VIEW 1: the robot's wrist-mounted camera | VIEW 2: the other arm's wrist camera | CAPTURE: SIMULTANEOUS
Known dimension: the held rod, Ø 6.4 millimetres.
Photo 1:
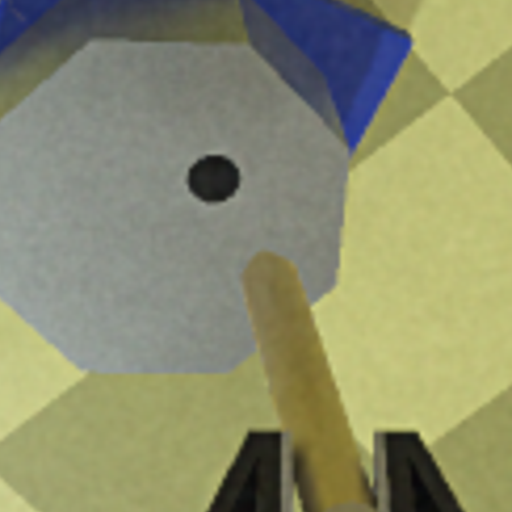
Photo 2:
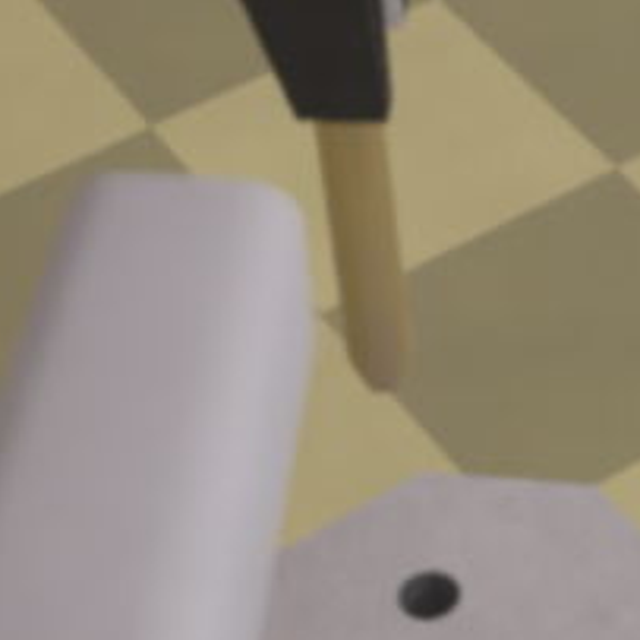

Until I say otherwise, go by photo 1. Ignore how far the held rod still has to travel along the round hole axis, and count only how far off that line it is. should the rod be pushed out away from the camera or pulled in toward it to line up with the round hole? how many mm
pushed out away from the camera, 1.6 mm

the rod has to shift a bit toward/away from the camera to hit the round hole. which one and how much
away, 1.6 mm

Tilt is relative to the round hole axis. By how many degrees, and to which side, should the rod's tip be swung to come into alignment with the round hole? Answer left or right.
2.3 degrees, right

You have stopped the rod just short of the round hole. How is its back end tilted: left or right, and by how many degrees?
Right, 2.3°

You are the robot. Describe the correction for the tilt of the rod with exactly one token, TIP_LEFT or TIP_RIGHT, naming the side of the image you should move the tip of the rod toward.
TIP_RIGHT

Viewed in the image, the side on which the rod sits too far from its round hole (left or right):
Right

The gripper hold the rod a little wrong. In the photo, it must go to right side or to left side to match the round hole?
Left side
